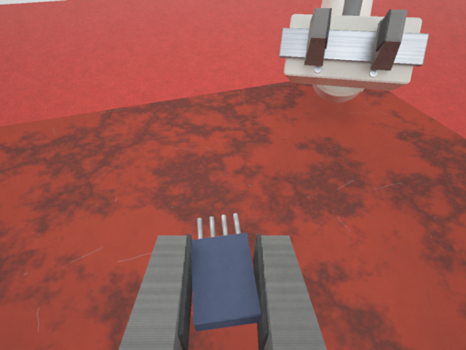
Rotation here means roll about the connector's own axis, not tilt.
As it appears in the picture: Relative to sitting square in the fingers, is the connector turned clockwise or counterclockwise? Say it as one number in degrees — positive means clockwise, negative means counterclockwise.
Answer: -5
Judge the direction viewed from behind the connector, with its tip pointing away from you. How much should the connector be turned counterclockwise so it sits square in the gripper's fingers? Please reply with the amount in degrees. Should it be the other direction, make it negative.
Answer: -5
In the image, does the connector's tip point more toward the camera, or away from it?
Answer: away
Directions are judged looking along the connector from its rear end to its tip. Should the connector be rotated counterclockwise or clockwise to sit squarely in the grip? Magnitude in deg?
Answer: 5° clockwise
